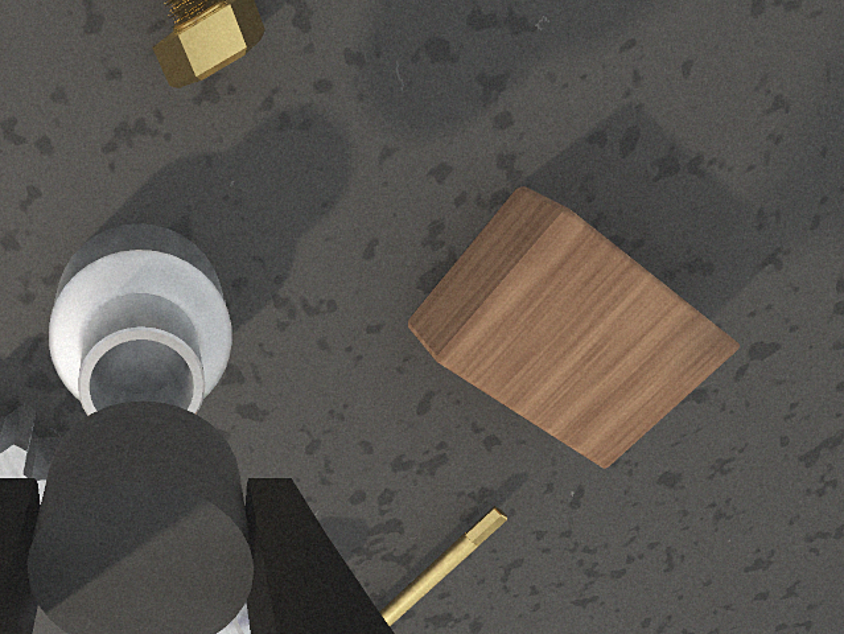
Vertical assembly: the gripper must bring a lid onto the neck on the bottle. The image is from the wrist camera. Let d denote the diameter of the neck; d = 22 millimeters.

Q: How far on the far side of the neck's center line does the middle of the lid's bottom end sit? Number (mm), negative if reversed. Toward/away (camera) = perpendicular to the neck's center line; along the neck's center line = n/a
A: 2
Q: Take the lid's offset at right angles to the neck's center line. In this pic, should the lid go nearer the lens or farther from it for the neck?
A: Nearer
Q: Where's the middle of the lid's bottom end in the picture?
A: x=144, y=485
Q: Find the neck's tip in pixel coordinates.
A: x=141, y=388
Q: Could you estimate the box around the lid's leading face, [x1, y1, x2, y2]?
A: [49, 400, 239, 557]
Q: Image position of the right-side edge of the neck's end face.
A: x=202, y=387
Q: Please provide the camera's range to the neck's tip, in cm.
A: 12.7 cm
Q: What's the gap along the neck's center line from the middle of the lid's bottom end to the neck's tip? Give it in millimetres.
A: 27 mm
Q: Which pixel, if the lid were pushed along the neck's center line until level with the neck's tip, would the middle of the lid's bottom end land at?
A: x=142, y=397
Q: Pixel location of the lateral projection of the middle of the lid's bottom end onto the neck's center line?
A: x=143, y=475
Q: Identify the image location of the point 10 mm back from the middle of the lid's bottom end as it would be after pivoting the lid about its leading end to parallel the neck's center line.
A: x=145, y=527
